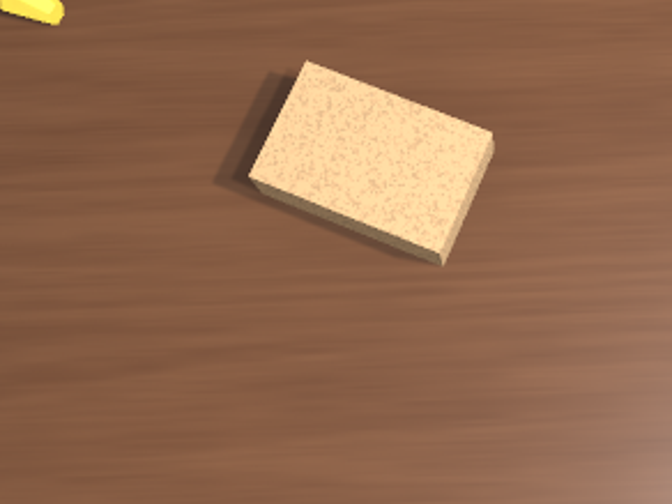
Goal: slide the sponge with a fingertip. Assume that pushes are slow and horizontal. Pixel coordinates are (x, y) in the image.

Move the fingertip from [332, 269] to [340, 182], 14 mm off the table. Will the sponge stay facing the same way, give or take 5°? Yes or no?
No
